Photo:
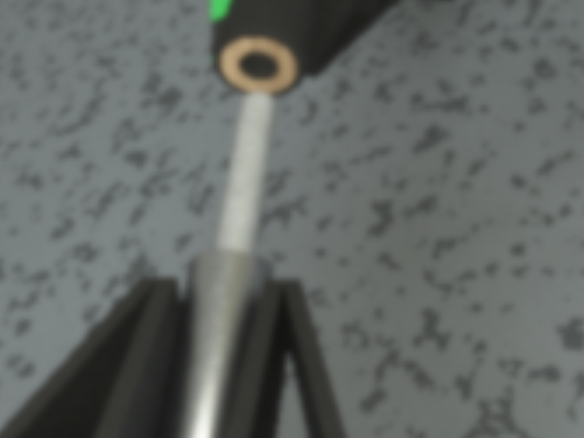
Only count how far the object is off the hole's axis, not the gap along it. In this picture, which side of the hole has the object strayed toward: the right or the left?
It has strayed toward the right.

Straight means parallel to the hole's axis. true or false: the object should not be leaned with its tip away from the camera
false

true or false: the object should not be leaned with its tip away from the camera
false

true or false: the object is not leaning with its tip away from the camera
true

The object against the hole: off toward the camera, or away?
away

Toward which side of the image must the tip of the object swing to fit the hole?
Right

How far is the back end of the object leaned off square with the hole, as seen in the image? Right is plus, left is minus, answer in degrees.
4°
